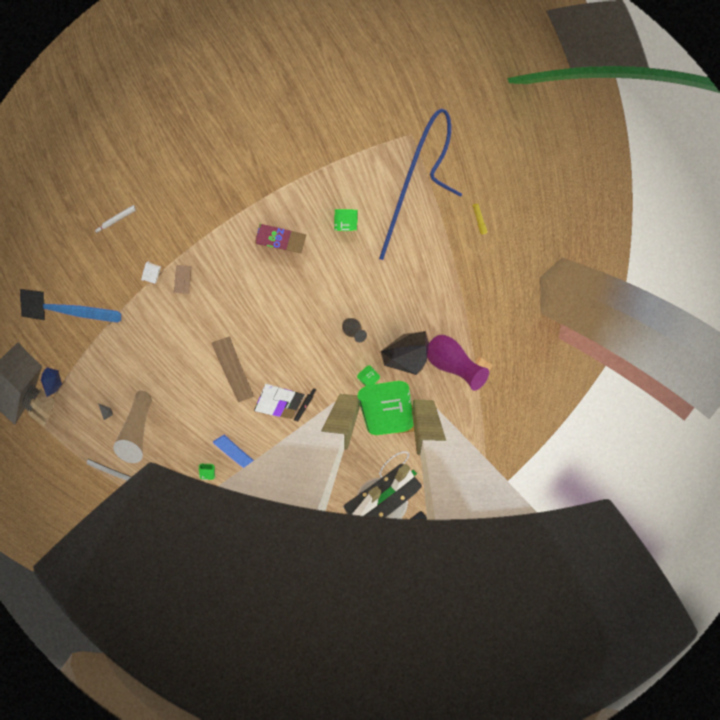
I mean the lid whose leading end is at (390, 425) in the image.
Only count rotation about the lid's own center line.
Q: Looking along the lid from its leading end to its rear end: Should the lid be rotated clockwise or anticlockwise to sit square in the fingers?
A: anticlockwise

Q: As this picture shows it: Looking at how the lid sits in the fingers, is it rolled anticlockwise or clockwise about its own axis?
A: anticlockwise

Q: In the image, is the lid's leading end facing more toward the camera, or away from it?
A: away
